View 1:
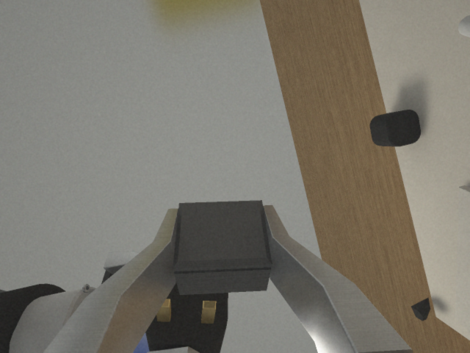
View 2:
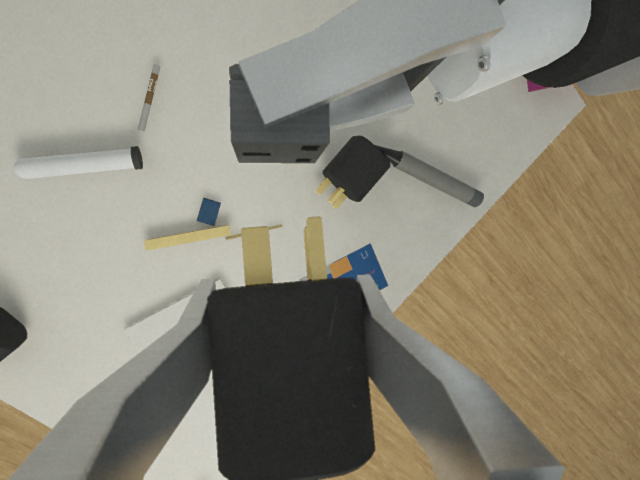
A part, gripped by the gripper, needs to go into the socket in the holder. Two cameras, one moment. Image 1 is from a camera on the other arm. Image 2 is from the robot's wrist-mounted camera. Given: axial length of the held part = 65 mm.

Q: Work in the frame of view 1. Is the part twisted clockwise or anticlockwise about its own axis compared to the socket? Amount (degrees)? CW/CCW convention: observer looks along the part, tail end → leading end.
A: 3.0° anticlockwise

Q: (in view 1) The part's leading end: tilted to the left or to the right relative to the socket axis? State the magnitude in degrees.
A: 6.5° right

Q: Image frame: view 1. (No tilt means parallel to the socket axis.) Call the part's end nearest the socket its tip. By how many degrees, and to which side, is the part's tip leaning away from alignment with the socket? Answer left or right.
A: 6.5 degrees, right

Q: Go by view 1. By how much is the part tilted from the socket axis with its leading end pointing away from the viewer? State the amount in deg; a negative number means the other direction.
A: 2.4

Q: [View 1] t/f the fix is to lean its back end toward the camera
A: false
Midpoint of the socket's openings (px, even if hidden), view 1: [222, 259]
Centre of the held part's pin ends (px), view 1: [188, 284]
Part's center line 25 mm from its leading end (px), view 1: [187, 307]
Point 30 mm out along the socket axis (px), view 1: [223, 289]
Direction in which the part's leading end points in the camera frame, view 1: [0.12, -0.74, -0.66]
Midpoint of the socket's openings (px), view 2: [279, 154]
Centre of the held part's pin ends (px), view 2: [280, 225]
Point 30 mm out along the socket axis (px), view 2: [280, 241]
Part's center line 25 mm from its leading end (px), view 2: [286, 308]
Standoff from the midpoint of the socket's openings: 24.7 mm
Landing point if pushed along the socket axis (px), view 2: [278, 143]
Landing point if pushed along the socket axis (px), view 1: [183, 259]

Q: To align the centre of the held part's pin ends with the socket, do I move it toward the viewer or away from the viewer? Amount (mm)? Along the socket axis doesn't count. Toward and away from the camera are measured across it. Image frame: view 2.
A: 17.4 mm away
